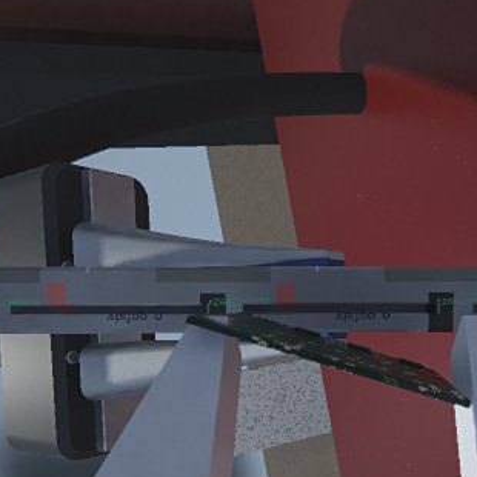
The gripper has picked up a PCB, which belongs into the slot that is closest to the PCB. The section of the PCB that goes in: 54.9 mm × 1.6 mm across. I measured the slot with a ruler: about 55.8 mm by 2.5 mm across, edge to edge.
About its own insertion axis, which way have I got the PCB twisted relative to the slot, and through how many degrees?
Clockwise, through 17 degrees.

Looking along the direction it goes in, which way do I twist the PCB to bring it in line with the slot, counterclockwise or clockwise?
Twist it 17° counterclockwise.

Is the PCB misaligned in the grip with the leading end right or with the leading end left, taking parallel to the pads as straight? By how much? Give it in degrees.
Right, 1°

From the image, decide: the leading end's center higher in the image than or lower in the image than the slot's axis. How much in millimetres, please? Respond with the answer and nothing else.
Lower, 9.7 mm

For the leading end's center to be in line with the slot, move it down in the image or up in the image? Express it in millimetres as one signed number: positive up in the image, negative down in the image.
9.7

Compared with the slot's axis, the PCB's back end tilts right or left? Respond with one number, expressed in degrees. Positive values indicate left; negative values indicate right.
1

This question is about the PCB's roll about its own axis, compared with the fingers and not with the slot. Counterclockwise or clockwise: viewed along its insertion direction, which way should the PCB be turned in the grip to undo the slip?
It should be turned counterclockwise in the grip.

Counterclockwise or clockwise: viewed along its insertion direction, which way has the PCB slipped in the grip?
It has slipped clockwise in the grip.
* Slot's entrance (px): [340, 308]
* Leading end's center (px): [339, 343]
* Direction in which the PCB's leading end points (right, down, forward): [0.01, -0.07, 1.00]
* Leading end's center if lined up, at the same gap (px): [340, 308]
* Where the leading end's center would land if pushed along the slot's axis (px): [339, 342]
